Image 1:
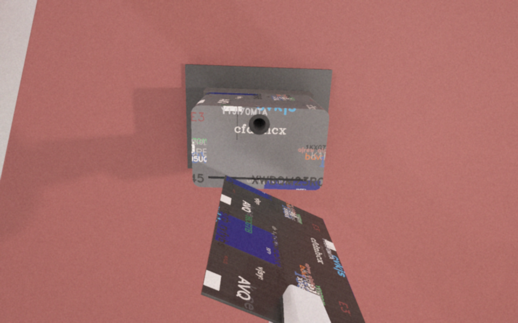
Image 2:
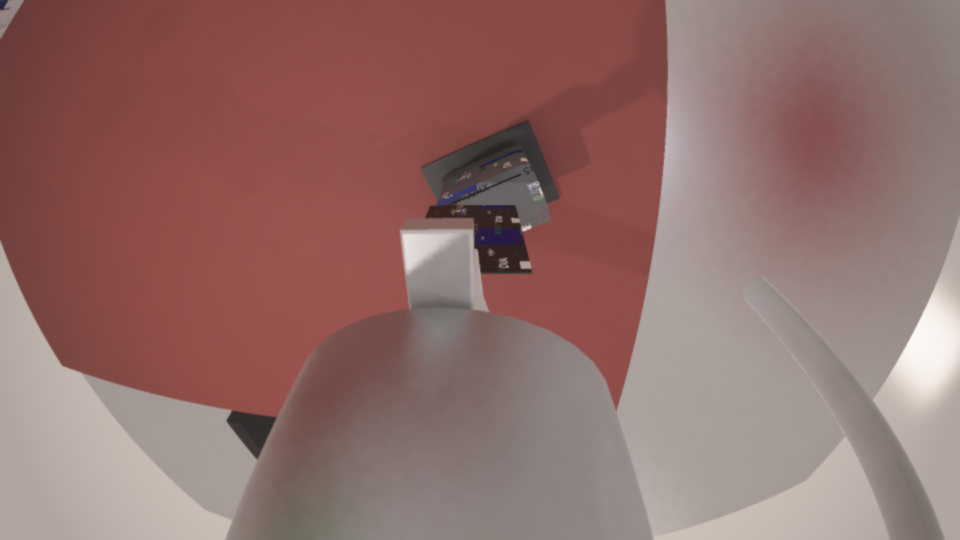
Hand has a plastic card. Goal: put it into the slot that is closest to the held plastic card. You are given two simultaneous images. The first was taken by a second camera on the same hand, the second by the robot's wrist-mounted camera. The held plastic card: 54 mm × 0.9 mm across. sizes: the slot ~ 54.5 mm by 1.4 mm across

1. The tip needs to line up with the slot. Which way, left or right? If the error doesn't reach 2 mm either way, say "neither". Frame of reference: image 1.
left
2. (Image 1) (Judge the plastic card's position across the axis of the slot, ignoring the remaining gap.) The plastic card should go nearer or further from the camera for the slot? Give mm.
Nearer, 1.4 mm.
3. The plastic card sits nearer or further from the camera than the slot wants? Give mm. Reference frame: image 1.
Further, 1.4 mm.
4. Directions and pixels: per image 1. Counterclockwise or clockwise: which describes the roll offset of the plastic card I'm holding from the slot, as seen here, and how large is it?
Clockwise, 24°.
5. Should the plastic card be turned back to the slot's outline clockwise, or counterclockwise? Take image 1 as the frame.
counterclockwise
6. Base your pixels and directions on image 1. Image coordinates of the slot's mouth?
[257, 178]
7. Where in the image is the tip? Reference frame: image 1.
[274, 197]
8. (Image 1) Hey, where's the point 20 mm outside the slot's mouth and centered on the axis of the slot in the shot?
[257, 192]
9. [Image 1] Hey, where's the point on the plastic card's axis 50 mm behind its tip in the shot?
[283, 254]
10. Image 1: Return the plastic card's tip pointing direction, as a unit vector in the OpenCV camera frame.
[-0.02, -0.32, 0.95]
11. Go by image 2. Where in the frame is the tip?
[472, 205]
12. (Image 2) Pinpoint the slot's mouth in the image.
[484, 189]
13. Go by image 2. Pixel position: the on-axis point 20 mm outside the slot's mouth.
[484, 198]
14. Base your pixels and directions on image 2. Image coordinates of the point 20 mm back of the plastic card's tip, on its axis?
[471, 216]
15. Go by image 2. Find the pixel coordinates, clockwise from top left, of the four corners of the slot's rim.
[450, 203], [519, 173], [520, 175], [451, 205]
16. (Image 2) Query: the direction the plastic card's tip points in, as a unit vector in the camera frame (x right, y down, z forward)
[0.01, -0.49, 0.87]
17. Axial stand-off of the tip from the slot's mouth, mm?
25.1 mm
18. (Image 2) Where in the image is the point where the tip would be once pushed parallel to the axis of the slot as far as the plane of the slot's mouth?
[473, 193]
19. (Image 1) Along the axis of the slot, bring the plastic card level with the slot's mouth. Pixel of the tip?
[272, 179]
